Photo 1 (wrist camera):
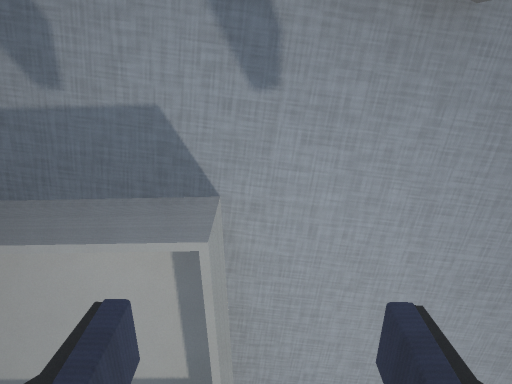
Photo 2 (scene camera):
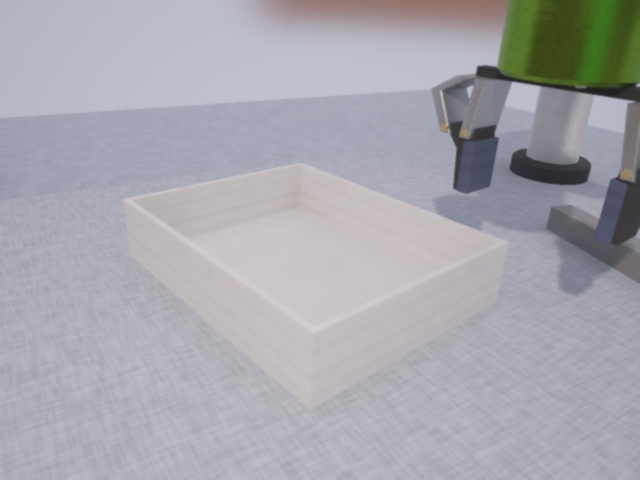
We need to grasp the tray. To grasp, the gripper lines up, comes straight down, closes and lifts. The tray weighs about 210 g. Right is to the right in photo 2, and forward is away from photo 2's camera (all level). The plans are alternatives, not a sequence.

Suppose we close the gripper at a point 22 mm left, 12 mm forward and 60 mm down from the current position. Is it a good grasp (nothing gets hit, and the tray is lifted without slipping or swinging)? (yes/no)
yes

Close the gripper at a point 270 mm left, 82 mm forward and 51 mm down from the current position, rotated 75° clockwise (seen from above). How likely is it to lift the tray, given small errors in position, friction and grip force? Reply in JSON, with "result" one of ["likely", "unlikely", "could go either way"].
{"result": "unlikely"}

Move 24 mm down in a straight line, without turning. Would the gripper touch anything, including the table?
No.

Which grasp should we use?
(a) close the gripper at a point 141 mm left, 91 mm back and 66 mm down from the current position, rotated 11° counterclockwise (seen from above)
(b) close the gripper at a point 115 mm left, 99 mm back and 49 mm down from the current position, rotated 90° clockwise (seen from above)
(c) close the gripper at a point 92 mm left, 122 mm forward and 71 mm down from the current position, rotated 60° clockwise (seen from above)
(c)

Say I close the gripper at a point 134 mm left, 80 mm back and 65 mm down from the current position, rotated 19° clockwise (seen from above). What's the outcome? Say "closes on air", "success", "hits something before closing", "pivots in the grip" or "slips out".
hits something before closing

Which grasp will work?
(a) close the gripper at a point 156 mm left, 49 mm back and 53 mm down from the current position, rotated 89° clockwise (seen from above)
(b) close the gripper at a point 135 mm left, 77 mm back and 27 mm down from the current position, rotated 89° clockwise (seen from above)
(a)
